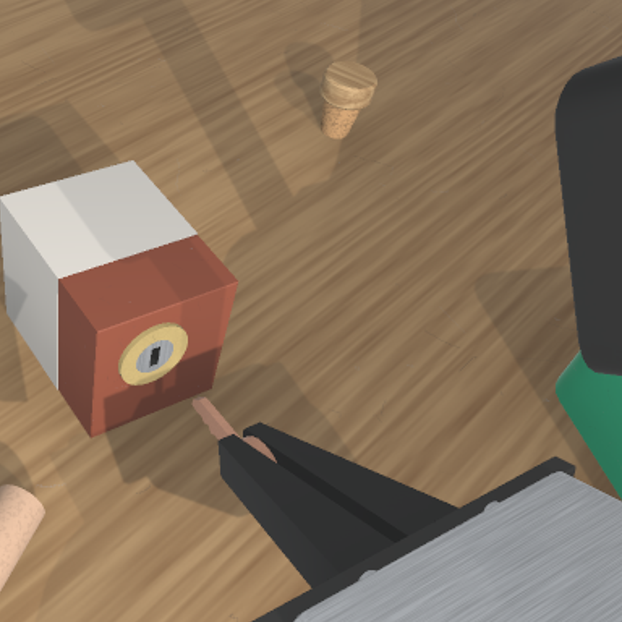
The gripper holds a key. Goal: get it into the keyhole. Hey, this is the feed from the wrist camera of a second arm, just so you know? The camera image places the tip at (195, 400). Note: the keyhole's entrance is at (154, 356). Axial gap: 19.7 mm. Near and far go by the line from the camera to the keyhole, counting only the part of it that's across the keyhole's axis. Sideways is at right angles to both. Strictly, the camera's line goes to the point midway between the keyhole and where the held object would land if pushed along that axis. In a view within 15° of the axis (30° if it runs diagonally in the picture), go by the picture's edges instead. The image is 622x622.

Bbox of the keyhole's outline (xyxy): [149, 346, 160, 366]
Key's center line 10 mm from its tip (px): (214, 423)
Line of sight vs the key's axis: 55°
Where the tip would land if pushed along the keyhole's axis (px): (160, 354)
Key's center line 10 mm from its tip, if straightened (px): (214, 425)

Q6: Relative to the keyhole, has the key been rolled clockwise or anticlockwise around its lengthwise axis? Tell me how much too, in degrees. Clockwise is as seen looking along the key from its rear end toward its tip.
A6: Can't tell exactly from this view: somewhere between 12° clockwise and 18° anticlockwise. I'd look again from closer, or from another side.
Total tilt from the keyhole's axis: 7°
